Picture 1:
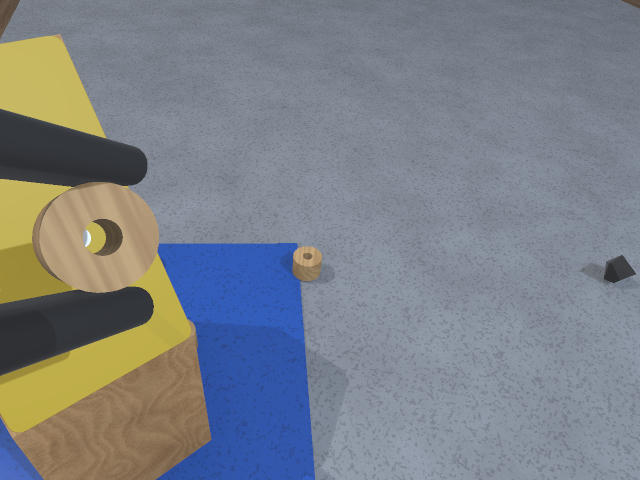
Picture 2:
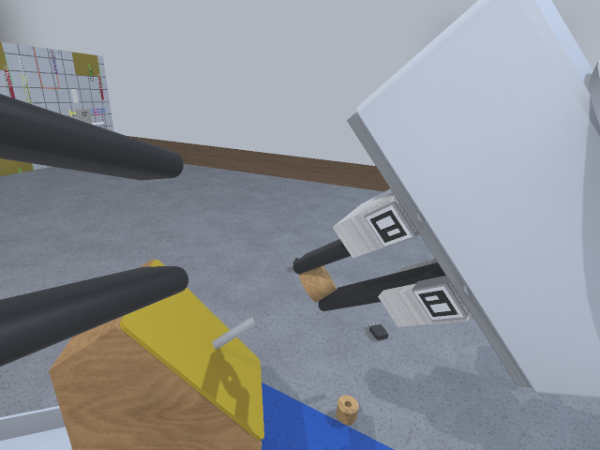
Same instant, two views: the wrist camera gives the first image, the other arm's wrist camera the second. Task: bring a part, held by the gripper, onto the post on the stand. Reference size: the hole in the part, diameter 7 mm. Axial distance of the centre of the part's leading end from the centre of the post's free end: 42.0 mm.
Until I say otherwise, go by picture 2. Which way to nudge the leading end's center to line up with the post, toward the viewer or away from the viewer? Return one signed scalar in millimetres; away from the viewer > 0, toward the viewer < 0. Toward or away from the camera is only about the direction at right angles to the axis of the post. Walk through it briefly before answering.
Leading end at (307, 288), post at (255, 319)
Gap along the axis ≈ 42.0 mm
Pushed straight on, it lands at (253, 322)
Its miss has a component of 2.4 px toward the viewer
Scale that way ≈ 0.55 px/mm
Offset = 2.4 / 0.55 = 4.4 mm
Final answer: 4.4
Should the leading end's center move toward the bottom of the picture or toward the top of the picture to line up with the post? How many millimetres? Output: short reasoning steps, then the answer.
Leading end at (307, 288), post at (255, 319)
Gap along the axis ≈ 42.0 mm
Pushed straight on, it lands at (253, 322)
Its miss has a component of 1.5 px toward the bottom of the picture
Scale that way ≈ 1.54 px/mm
Offset = 1.5 / 1.54 = 1.0 mm
Final answer: Up, 1.0 mm
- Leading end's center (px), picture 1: (88, 237)
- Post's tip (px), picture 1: (79, 238)
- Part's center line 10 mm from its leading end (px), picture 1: (97, 237)
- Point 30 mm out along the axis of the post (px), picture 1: (100, 237)
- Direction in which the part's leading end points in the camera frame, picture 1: [-0.57, 0.00, 0.82]
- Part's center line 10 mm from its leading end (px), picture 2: (320, 279)
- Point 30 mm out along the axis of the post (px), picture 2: (292, 295)
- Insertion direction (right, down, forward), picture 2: [-0.83, 0.55, 0.09]
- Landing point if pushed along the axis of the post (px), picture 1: (61, 238)
